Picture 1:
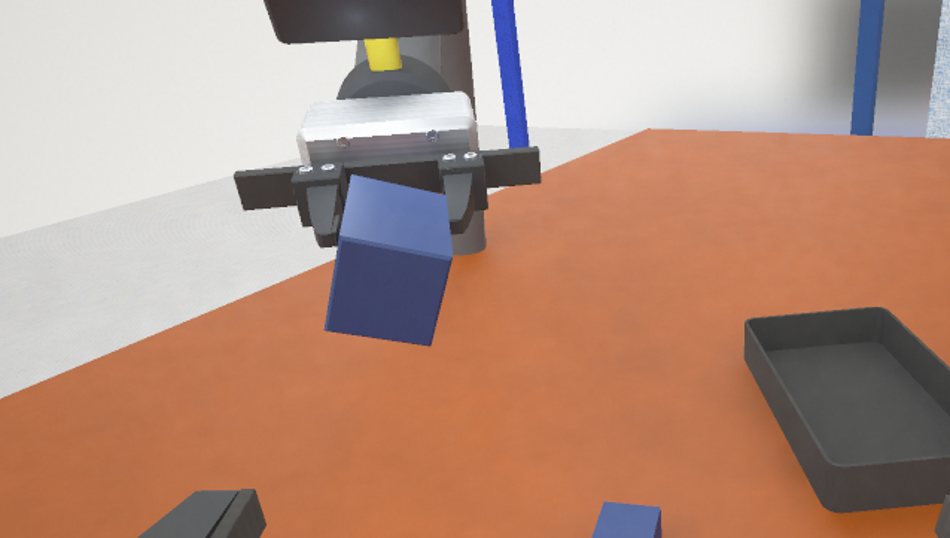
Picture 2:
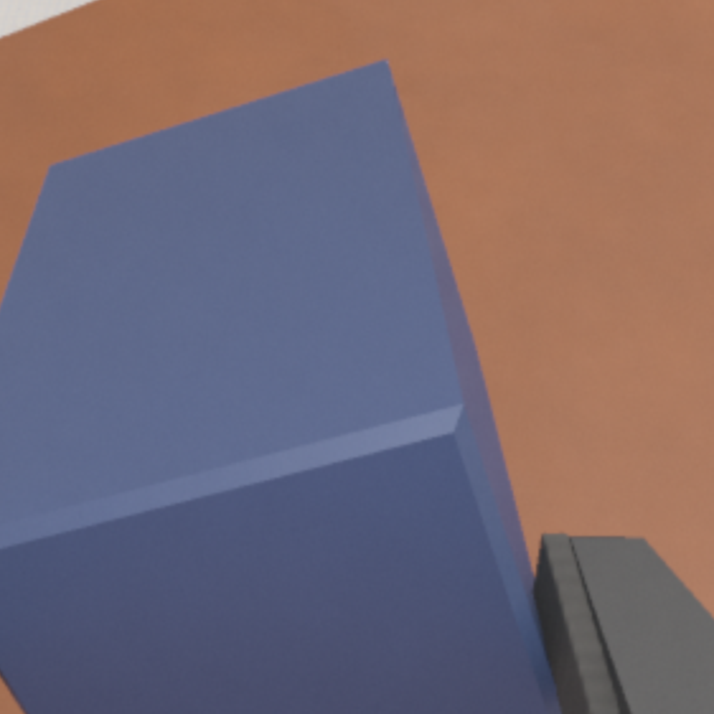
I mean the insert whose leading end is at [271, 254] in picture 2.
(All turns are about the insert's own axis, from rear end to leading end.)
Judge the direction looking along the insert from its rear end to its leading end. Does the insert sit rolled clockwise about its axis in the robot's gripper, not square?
no

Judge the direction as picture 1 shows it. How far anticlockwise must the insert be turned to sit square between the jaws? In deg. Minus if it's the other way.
19.0

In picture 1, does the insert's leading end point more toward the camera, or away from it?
toward

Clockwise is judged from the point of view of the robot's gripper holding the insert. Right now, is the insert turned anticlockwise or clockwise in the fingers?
anticlockwise

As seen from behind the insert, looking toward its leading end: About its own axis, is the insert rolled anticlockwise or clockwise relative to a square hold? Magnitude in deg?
19.0° anticlockwise
